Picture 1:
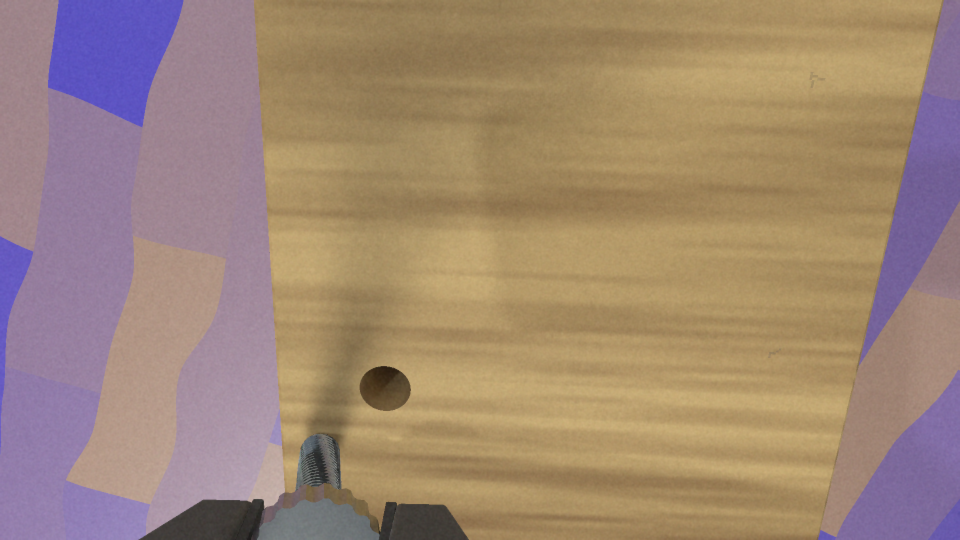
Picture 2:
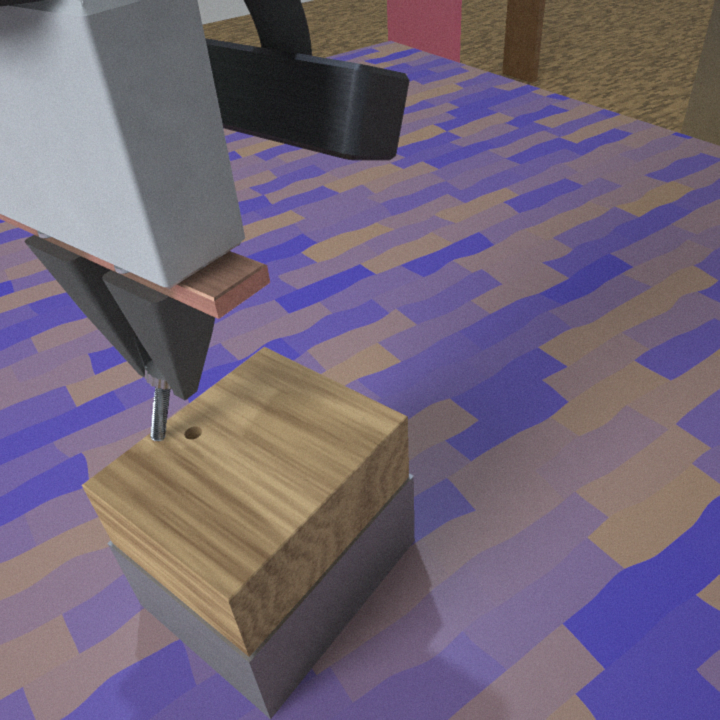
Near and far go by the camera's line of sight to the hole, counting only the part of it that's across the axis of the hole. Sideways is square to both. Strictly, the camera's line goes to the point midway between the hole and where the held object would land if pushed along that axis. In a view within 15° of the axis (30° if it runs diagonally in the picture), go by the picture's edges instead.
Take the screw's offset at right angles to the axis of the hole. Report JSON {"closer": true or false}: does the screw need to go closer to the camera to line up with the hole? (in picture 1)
{"closer": true}
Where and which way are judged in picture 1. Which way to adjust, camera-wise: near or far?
Near.
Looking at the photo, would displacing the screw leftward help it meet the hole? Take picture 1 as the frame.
No
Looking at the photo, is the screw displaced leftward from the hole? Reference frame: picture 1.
Yes
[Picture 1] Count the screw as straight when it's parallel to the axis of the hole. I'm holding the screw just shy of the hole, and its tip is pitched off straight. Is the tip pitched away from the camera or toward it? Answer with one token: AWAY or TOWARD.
AWAY
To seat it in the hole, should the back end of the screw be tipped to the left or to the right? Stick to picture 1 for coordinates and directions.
left
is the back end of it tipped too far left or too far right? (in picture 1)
right
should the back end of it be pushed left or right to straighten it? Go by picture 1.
left
